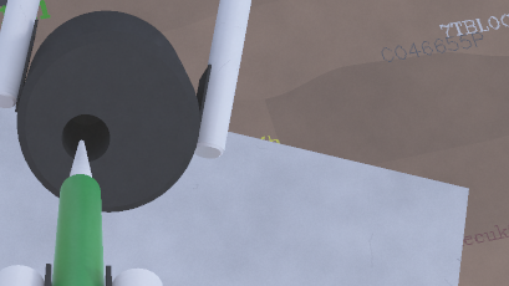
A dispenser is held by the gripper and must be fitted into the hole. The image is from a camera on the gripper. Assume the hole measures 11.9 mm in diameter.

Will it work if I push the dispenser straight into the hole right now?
Yes. It's lined up and straight, so push it straight in.

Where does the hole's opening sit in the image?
(85, 138)

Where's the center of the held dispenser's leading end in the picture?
(81, 142)

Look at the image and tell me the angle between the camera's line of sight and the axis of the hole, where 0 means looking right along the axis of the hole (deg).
14

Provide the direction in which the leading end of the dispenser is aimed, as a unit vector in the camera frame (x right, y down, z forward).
[-0.01, -0.42, 0.91]

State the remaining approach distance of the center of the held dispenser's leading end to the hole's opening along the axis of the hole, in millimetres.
Can't tell exactly from nearly end-on: about 0 to 20 mm. A look from the side would help.

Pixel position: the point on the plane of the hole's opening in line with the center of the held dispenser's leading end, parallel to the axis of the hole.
(81, 133)

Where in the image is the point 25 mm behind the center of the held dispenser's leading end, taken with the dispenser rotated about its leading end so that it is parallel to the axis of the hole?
(80, 172)
